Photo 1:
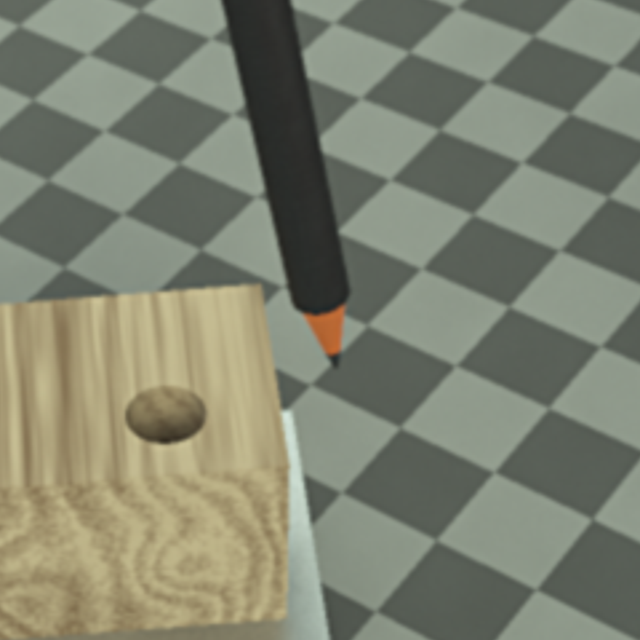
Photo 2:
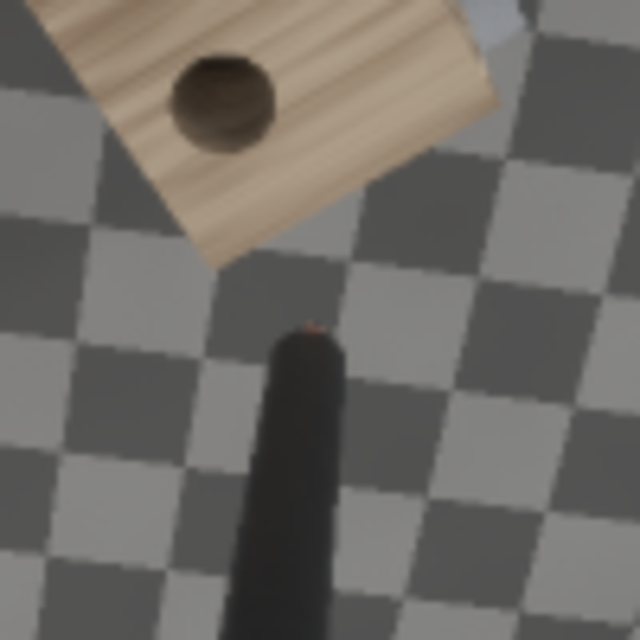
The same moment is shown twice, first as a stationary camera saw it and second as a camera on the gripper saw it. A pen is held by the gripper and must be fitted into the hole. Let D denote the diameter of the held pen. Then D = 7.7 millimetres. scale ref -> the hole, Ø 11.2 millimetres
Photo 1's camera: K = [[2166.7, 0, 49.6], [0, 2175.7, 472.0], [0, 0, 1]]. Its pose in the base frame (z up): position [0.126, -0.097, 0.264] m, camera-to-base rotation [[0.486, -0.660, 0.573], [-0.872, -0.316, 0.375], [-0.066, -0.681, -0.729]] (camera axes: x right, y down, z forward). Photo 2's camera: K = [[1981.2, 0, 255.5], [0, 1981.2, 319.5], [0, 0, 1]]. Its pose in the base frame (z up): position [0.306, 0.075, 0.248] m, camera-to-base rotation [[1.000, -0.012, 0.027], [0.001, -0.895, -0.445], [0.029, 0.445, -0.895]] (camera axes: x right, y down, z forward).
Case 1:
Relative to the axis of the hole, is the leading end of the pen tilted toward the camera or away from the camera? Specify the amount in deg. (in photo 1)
away, 1.0 degrees
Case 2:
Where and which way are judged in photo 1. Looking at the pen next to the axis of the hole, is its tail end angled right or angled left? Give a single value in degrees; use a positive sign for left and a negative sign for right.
10.4
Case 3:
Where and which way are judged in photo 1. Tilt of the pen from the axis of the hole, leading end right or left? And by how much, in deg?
right, 10.4 degrees
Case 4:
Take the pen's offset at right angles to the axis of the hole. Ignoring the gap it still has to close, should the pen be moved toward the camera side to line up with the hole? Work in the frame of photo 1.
No
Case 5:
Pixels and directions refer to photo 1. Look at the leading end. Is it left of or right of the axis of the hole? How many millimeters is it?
right, 22.8 mm
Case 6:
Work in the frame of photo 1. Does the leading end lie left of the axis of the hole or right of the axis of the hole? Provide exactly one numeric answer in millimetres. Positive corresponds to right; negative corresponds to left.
22.8
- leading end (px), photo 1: (336, 366)
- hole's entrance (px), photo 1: (165, 414)
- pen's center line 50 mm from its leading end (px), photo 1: (270, 66)
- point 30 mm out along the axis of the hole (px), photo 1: (159, 248)
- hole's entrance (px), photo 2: (223, 104)
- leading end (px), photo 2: (312, 325)
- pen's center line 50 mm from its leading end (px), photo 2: (289, 512)
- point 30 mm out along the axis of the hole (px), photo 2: (228, 219)
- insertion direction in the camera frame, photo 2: [-0.03, -0.45, 0.89]
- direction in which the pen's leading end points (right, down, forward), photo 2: [0.06, -0.30, 0.95]
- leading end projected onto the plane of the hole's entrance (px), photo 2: (307, 284)
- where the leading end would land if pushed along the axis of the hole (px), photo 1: (333, 418)
